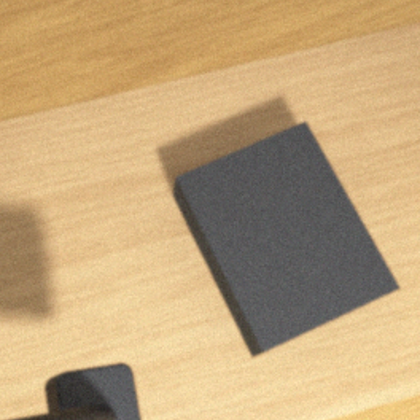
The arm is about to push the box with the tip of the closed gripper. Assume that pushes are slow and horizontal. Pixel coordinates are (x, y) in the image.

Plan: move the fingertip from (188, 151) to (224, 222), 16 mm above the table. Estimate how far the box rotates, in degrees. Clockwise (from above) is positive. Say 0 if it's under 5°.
-13
